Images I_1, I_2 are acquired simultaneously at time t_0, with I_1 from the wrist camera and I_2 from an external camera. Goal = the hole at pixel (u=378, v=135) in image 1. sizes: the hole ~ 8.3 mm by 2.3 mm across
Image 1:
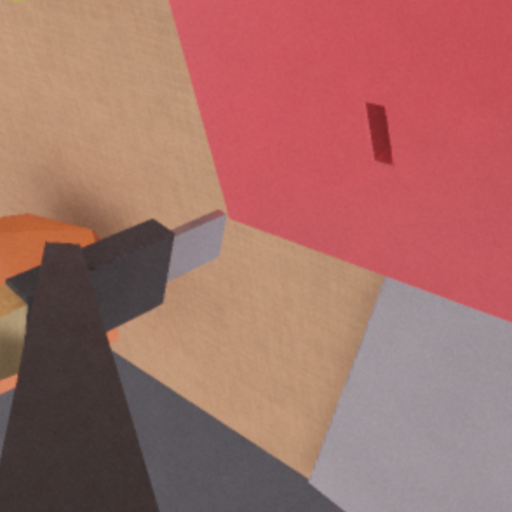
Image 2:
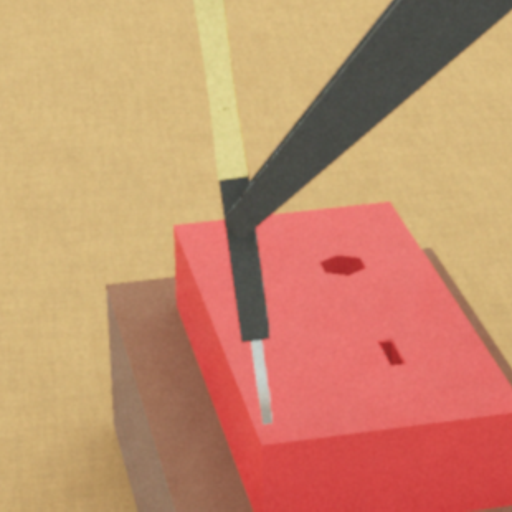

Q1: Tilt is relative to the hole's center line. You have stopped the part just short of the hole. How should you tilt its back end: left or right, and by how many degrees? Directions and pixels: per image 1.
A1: Right, 15°
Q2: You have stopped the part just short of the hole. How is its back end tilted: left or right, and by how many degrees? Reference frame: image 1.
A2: Left, 15°
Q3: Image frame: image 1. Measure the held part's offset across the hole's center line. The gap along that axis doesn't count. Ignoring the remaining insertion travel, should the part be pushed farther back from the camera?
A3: No.
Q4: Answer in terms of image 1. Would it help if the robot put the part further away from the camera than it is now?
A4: No
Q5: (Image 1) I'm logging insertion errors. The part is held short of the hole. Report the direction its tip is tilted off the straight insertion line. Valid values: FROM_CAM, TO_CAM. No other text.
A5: FROM_CAM
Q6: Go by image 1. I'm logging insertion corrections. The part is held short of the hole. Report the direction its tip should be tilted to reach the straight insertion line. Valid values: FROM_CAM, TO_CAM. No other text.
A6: TO_CAM
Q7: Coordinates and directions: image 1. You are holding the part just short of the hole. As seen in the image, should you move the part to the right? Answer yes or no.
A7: Yes
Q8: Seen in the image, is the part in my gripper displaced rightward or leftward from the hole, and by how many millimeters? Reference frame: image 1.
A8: Leftward, 6.4 mm
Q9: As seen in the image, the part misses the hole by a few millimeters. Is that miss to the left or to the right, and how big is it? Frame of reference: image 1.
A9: To the left, 6.4 mm
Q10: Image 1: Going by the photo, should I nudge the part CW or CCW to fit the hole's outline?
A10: Nudge it 11° CCW.
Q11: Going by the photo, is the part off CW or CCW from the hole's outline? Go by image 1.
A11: It's off 11° CW.
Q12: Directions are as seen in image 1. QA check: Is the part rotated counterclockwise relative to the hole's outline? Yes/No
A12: No
